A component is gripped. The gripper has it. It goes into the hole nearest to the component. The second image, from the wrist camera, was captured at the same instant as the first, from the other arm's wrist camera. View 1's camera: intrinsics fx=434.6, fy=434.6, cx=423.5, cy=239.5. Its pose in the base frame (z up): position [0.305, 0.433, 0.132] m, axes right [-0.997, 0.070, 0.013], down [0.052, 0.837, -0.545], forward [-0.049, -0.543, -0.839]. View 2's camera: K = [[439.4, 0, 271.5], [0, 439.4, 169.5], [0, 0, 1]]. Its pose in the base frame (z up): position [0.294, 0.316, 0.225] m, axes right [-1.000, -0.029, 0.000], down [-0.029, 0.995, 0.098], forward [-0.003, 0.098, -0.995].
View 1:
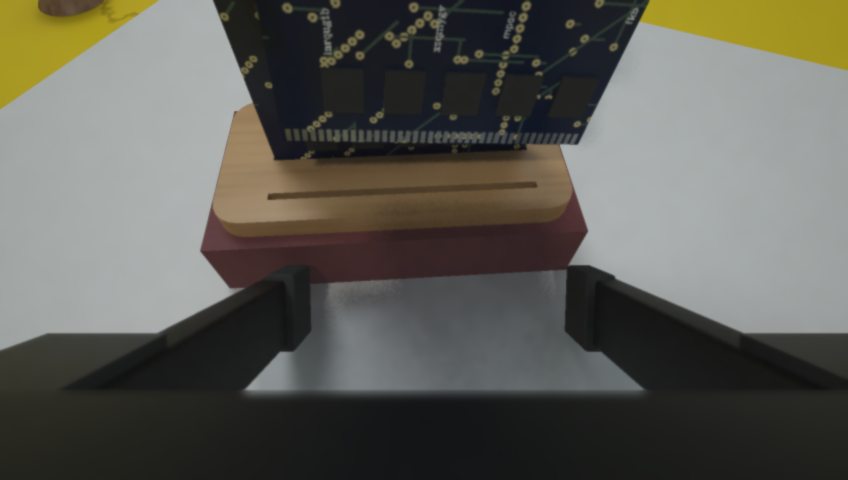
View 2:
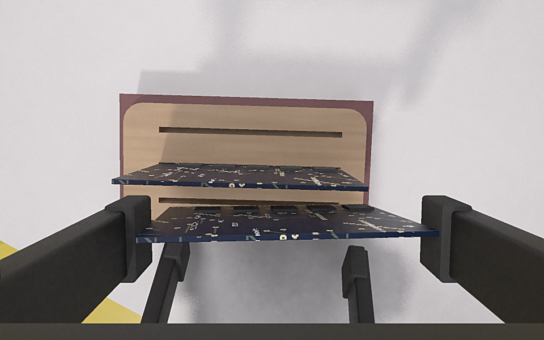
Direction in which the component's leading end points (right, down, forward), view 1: [-0.10, 0.60, 0.79]
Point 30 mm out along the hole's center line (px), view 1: (401, 111)
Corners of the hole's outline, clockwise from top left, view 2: (160, 197), (337, 202), (336, 208), (160, 203)
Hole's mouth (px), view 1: (404, 190)
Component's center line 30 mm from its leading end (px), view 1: (455, 31)

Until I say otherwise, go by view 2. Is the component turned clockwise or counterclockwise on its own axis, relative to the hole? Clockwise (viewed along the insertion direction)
Counterclockwise

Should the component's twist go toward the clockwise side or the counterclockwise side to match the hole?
clockwise
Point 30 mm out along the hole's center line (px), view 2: (244, 216)
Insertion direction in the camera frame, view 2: [0.00, -0.10, 1.00]
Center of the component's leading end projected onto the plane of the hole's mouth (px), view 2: (269, 199)
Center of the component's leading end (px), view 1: (437, 141)
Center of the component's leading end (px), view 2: (269, 207)
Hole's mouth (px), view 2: (248, 202)

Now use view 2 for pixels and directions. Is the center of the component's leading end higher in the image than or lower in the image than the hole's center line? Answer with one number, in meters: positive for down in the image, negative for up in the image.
-0.0013

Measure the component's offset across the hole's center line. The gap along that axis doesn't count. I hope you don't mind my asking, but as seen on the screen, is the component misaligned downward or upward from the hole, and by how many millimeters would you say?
Upward, 1.3 mm
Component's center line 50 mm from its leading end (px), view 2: (285, 227)

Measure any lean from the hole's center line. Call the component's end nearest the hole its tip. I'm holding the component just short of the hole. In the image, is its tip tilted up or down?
Down

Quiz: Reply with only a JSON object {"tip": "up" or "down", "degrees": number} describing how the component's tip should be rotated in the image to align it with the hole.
{"tip": "up", "degrees": 3.6}
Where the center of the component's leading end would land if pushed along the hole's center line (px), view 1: (434, 185)

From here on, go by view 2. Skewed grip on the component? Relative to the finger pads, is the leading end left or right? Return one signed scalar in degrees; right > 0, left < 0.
-5.6
